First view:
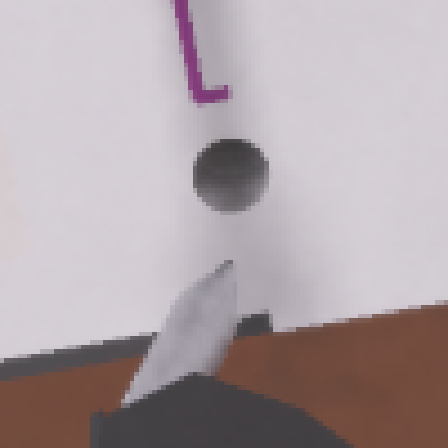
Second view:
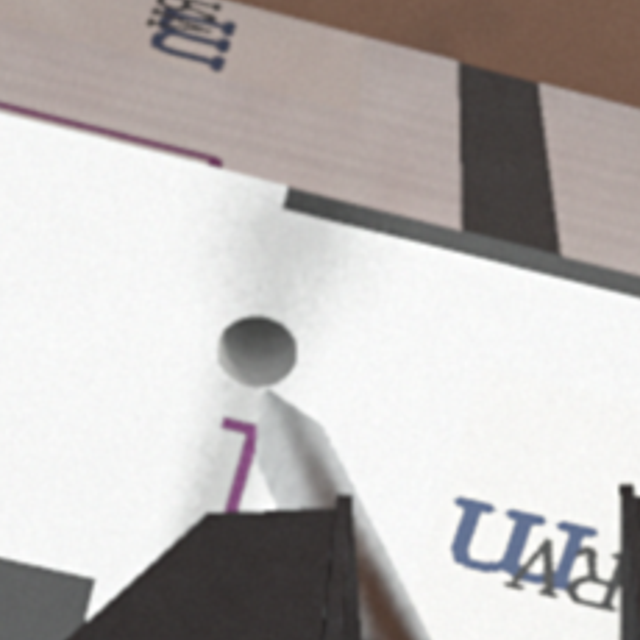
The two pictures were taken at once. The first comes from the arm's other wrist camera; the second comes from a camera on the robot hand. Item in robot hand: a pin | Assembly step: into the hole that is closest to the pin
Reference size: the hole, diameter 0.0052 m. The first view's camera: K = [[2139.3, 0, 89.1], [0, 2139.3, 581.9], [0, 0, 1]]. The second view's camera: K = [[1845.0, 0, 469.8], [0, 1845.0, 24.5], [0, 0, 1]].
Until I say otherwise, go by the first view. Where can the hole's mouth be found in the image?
(230, 175)
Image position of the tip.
(230, 264)
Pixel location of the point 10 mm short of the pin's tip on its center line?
(189, 348)
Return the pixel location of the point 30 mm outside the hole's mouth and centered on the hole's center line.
(249, 364)
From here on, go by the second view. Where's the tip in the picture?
(266, 393)
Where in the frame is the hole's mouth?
(257, 351)
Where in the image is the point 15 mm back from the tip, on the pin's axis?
(333, 536)
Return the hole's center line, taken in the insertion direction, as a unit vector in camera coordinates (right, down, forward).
[-0.01, -0.34, 0.94]
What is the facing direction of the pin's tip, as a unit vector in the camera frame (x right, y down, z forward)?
[-0.33, -0.31, 0.89]
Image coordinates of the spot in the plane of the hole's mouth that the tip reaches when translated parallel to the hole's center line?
(279, 319)
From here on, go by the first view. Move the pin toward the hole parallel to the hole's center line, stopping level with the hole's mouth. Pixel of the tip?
(225, 214)
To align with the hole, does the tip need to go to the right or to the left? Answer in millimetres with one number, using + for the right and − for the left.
1
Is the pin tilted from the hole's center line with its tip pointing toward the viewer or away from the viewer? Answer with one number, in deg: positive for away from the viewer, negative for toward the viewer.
-7
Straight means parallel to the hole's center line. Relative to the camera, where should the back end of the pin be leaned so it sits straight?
Toward the camera
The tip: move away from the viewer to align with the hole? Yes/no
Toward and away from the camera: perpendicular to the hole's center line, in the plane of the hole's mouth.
No
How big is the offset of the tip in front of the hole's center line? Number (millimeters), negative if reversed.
-3
